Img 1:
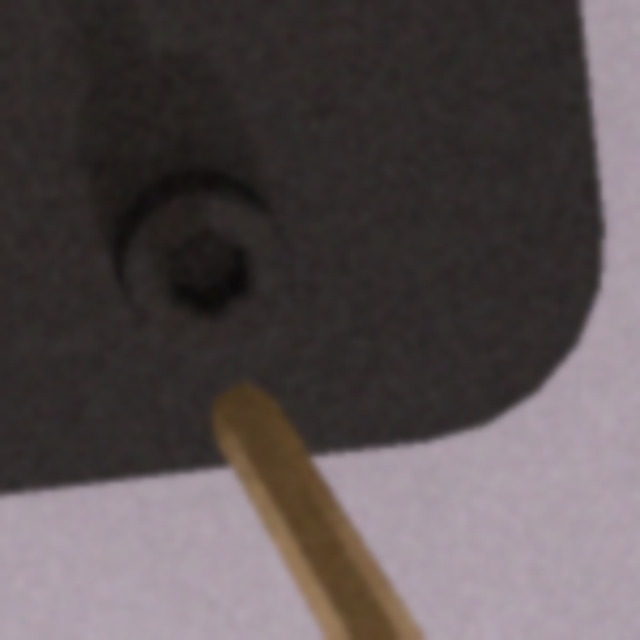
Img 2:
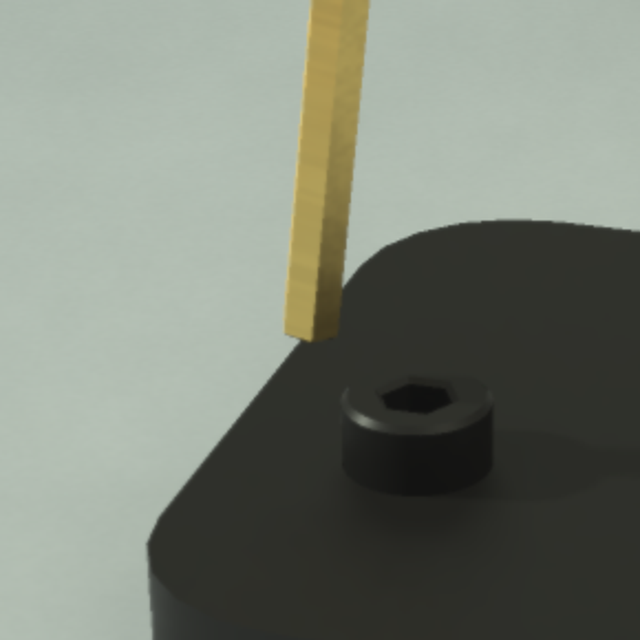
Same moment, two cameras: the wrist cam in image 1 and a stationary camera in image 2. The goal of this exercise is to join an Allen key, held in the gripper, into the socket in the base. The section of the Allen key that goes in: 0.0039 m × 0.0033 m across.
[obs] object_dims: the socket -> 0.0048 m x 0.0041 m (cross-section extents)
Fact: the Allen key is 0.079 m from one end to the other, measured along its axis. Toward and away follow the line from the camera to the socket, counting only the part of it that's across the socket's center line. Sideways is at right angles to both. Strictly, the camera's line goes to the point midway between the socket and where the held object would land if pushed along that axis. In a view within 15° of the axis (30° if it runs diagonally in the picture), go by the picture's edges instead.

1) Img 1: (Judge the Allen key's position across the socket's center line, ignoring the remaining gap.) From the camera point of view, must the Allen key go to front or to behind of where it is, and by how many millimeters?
To front, 6.6 mm
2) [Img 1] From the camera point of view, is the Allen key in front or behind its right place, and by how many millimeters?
Behind, 6.6 mm
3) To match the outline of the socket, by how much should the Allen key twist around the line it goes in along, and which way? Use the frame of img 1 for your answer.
Anticlockwise, 8°.
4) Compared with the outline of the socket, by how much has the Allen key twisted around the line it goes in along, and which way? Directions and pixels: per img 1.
Clockwise, 8°.
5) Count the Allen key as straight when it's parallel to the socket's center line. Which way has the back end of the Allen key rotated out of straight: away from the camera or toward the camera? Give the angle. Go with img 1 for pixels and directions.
Toward the camera, 6°
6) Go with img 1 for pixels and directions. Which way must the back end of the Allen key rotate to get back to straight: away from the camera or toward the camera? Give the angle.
Away from the camera, 6°
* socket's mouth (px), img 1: [210, 276]
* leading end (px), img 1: [243, 415]
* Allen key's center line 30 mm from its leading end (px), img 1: [334, 570]
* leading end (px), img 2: [309, 330]
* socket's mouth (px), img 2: [416, 394]
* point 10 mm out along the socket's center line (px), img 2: [414, 246]
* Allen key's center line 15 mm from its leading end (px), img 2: [330, 104]
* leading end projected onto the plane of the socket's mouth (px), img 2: [311, 383]
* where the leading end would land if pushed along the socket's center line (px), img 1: [231, 392]
